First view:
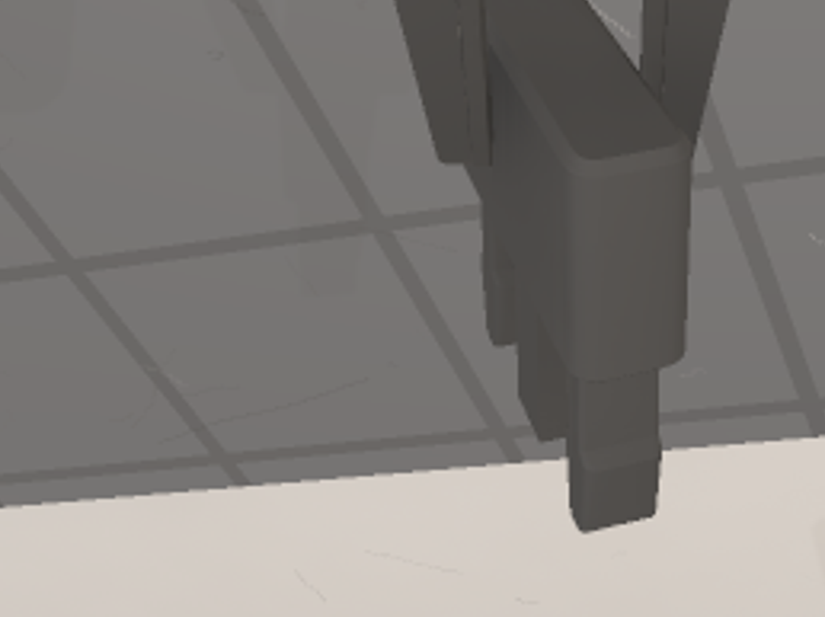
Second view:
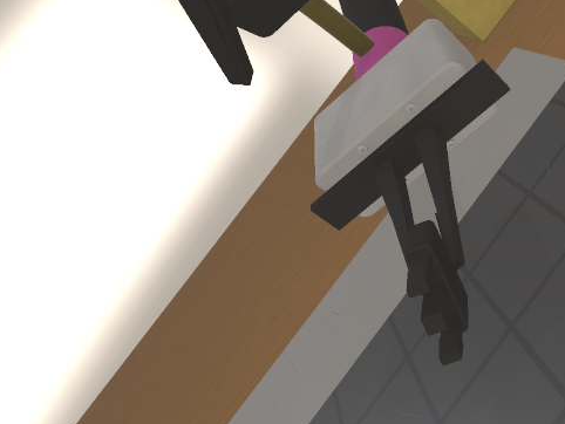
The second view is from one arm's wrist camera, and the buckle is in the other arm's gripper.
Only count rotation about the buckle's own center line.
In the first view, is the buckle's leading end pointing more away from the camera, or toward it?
Away
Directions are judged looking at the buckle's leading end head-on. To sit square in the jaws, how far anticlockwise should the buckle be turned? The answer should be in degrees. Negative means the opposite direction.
+19
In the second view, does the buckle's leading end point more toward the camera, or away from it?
Toward
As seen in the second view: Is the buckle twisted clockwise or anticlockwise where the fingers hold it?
Clockwise
